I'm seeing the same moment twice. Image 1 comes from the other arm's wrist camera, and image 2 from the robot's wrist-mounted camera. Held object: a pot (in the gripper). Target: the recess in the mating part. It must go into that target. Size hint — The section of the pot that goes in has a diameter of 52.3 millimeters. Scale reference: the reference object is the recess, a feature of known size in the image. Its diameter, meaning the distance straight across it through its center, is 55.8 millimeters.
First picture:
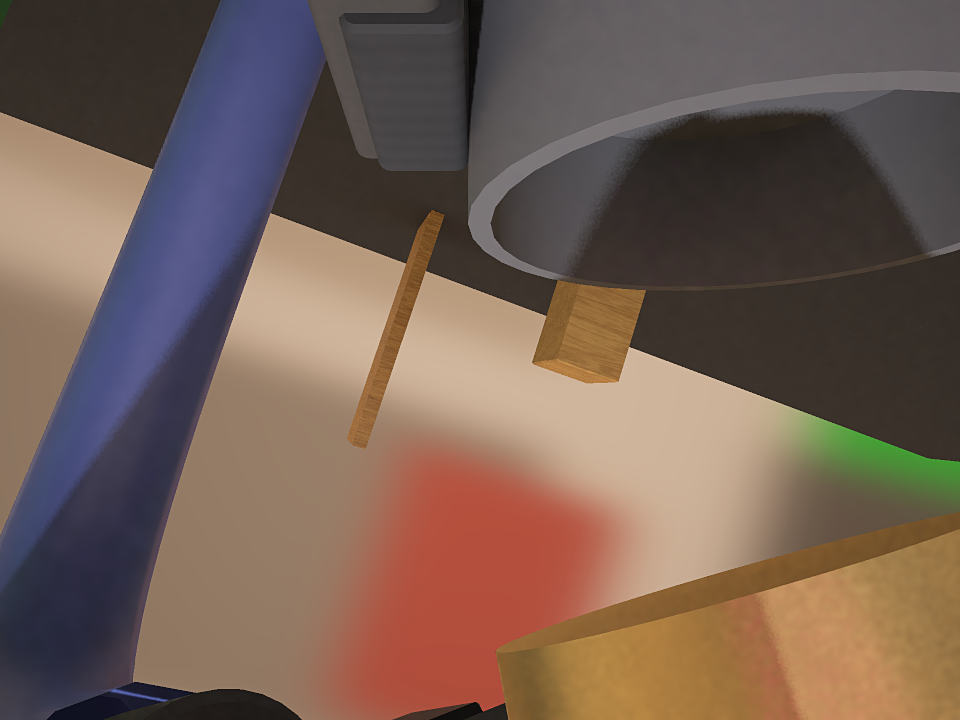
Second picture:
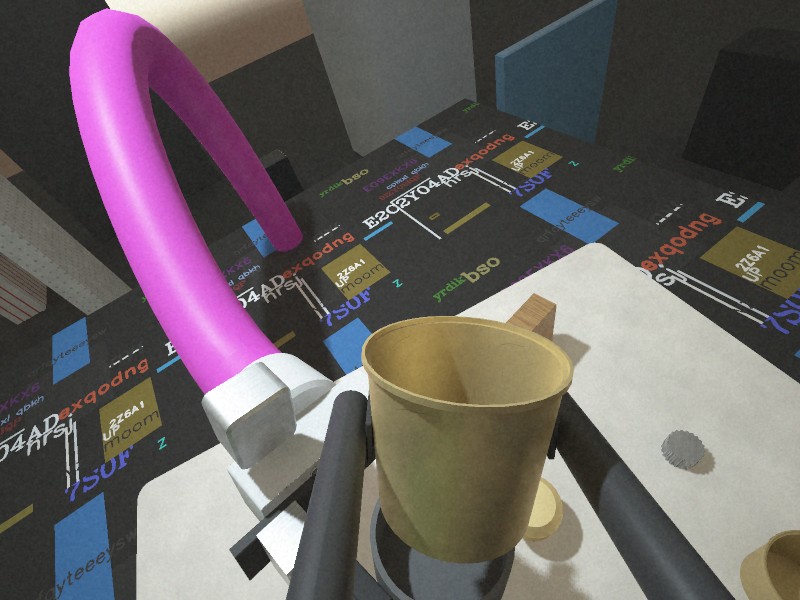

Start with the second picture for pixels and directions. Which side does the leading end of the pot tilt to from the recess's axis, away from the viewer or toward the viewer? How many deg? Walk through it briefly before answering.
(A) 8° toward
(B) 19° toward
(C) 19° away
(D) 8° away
Leading end at (453, 494)
50 mm back along its center line: (462, 367)
If it were straight, that would be at (461, 402)
The difference has a component of 41.0 px away from the viewer
At about 2.53 px/mm, that's 41.0 / 2.53 = 16.2 mm
Its back end leans asin(16.2 / 50) = 19° that way, so its leading end points toward the viewer
Answer: B
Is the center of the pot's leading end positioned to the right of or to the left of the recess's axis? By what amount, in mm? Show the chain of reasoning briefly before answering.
Leading end at (453, 494), recess at (441, 528)
Gap along the axis ≈ 38.2 mm
Pushed straight in, it lands at (448, 542)
Its miss has a component of 8.4 px to the right
Scale that way ≈ 2.43 px/mm
Offset = 8.4 / 2.43 = 3.5 mm
Answer: right, 3.5 mm
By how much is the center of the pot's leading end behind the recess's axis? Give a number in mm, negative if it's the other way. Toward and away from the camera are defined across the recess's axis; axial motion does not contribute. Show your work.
The second picture: leading end at (453, 494), recess at (441, 528)
The first picture: leading end at (727, 580), recess at (750, 223)
Let g be the gap along the axis, d the offset away from the second picture's camera, and s the offset to the right in the second picture
s ≈ 3.5 mm
In the second picture it looks 10.9 mm out along the axis: 0.41 g + 0.91 d - 0.02 s = 10.9
In the first picture it looks 37.7 mm out along the axis: 0.95 g - 0.06 d + 0.3 s = 37.7
Solving: g = 38.3 mm, d = -5.2 mm
Answer: -5.2
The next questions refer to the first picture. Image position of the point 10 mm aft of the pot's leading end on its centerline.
(764, 677)
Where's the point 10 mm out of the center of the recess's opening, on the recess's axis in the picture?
(754, 314)
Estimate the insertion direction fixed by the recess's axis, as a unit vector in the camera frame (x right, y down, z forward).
[0.00, -0.99, 0.14]
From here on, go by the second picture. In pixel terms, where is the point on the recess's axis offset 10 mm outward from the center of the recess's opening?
(442, 517)
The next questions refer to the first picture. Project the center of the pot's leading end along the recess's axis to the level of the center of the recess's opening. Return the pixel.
(712, 239)
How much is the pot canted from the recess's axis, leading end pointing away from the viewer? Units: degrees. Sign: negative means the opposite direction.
5
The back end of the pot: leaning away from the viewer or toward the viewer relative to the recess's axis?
toward
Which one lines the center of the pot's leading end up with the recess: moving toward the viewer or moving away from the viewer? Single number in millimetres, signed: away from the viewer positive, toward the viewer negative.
-4.5
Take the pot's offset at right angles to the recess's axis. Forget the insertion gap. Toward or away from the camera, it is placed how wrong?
Too far away from the camera
